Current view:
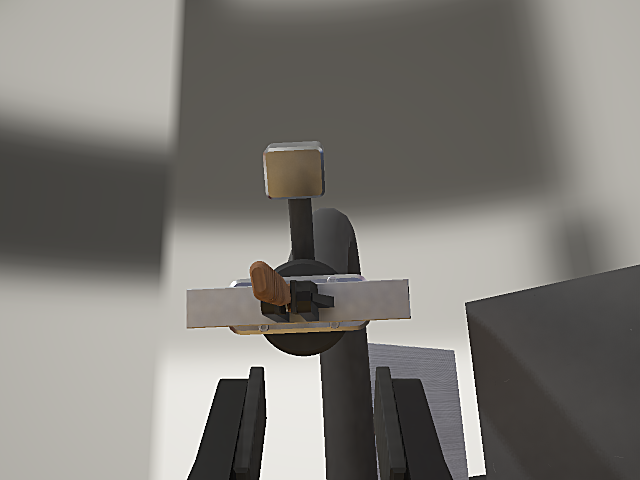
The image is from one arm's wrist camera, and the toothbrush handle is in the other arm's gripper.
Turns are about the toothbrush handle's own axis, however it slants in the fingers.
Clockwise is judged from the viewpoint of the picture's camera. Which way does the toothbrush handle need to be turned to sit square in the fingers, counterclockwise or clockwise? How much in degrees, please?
Clockwise, 9°

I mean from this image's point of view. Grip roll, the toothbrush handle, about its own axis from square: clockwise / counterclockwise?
Counterclockwise
